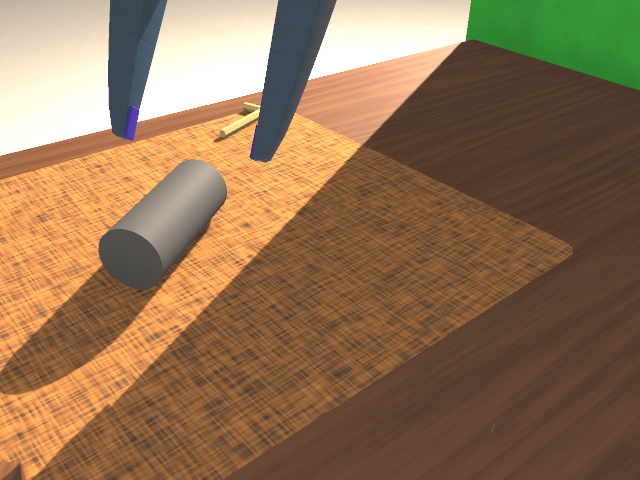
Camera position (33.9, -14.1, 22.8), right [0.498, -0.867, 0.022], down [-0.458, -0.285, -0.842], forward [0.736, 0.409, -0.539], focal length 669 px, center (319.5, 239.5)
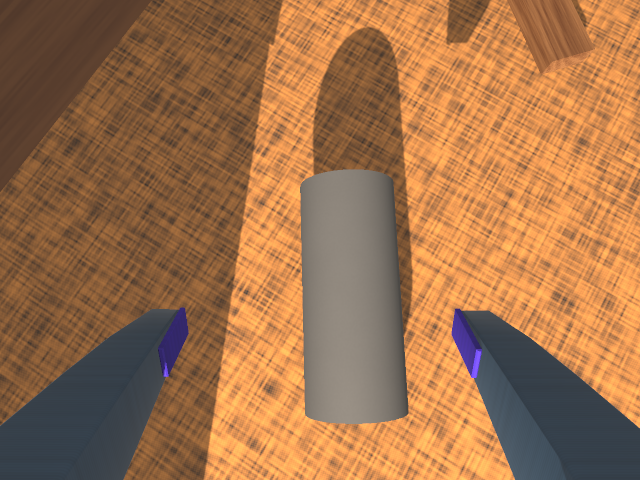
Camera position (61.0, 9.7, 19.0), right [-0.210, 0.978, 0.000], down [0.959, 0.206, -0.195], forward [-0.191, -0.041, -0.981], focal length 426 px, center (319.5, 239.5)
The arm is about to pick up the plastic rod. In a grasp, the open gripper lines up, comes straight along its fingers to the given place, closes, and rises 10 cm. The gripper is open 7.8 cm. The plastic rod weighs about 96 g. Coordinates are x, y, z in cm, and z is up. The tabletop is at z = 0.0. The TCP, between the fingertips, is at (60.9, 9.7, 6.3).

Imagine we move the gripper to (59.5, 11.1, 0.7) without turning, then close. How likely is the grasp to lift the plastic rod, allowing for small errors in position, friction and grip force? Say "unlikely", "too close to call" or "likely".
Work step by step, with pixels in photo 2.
Open fingertips: (267, 295) and (450, 296)
Their height above the table: 0.7 cm
Way in: clear.
The fingers overlap it by 4.2 cm from their tips.
Width at the pads: 3.8 cm
Once gripped, the pads press on it head-on.
Weight: about 96 g
Center of mass: (351, 293)
The pads can hold that.
Answer: likely

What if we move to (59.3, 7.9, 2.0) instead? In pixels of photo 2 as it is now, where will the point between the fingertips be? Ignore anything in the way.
(284, 271)

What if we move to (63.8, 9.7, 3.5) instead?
(302, 404)

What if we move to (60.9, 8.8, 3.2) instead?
(295, 316)

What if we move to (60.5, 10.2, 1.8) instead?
(333, 314)
